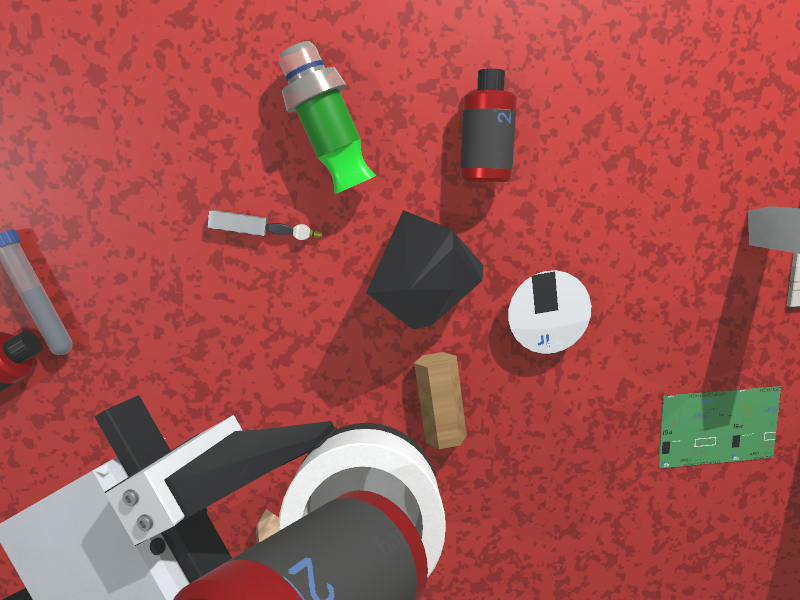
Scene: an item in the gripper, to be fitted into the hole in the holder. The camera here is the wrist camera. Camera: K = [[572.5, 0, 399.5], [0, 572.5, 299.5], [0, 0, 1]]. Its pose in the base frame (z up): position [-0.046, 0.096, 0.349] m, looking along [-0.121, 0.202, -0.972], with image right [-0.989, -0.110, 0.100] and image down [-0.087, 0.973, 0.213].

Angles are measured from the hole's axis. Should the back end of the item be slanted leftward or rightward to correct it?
It should be slanted rightward.
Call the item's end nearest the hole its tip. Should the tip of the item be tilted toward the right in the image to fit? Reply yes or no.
no
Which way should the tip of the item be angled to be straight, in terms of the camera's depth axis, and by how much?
Away from the camera, 6.2°
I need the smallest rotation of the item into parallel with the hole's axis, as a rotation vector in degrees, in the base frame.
[5, -29, -7]
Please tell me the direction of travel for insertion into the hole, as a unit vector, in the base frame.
[-0.10, 0.21, -0.97]
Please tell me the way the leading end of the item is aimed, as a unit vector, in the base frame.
[-0.58, 0.08, -0.81]
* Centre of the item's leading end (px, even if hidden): (374, 551)
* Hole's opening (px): (362, 527)
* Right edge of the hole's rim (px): (422, 532)
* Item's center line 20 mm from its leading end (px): (322, 592)
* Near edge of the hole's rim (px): (367, 466)
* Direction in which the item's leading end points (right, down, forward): [0.49, -0.04, 0.87]
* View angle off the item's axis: 40.3°
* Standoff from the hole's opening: 12.5 mm
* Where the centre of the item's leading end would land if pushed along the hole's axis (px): (375, 530)
